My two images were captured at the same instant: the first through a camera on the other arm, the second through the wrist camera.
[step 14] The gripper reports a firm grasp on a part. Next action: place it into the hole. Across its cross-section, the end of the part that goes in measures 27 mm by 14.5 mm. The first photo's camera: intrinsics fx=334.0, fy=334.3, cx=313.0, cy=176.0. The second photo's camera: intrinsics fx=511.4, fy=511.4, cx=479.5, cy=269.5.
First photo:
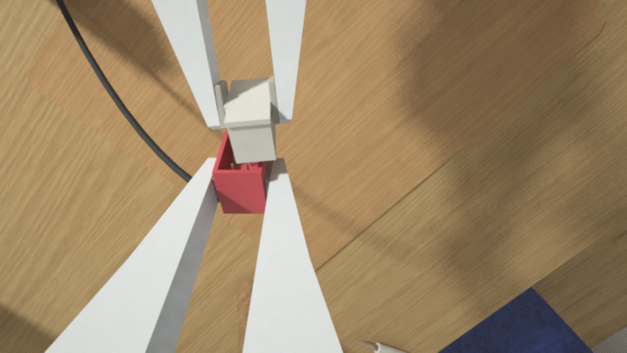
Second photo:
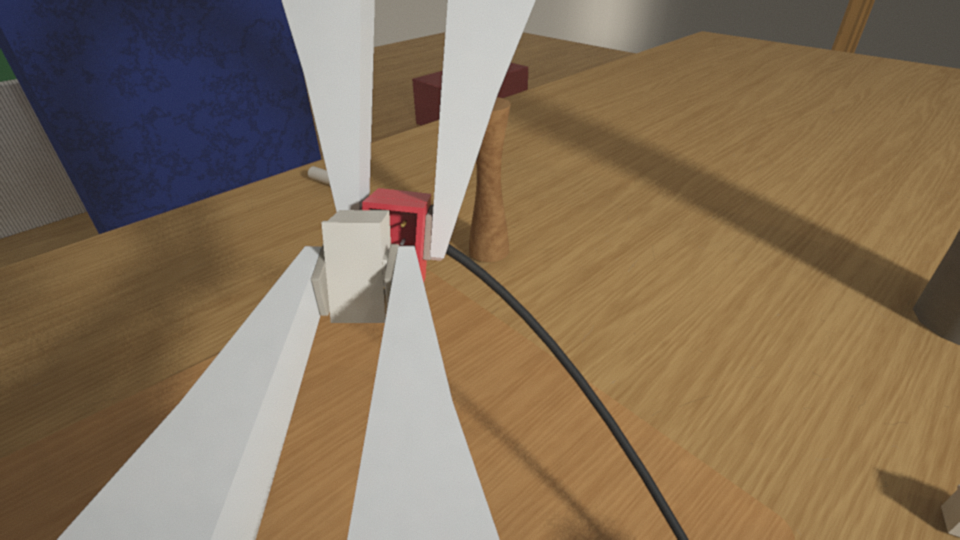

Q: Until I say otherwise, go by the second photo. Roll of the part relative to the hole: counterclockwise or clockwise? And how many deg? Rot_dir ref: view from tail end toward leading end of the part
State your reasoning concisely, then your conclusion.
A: Across its leading end, its midline runs from [343, 253] to [391, 254]
Matched to the hole, that would run from [342, 251] to [391, 256]
So it's rolled about 5° counterclockwise
Answer: 5° counterclockwise
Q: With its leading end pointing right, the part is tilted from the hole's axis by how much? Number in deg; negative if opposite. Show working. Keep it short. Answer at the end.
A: Leading end at [367, 253]
10 mm back along its center line: [360, 264]
If it were straight, that would be at [359, 264]
The difference has a component of 1.5 px right
At about 3.51 px/mm, that's 1.5 / 3.51 = 0.4 mm
Its tail end leans asin(0.4 / 10) = 2° that way, so its leading end points left
Answer: -2
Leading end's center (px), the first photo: [257, 139]
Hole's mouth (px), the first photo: [242, 146]
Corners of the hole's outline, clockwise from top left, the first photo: [230, 126], [264, 126], [257, 169], [217, 169]
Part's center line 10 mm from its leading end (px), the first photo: [253, 118]
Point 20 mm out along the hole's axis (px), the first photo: [234, 103]
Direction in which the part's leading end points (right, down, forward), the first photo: [0.04, 0.72, 0.70]
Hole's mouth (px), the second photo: [390, 253]
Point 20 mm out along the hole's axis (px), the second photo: [377, 275]
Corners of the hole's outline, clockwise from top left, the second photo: [368, 207], [417, 213], [412, 296], [365, 292]
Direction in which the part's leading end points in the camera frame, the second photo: [-0.03, -0.33, 0.94]
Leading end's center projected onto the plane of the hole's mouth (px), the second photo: [369, 250]
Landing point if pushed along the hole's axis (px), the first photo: [258, 147]
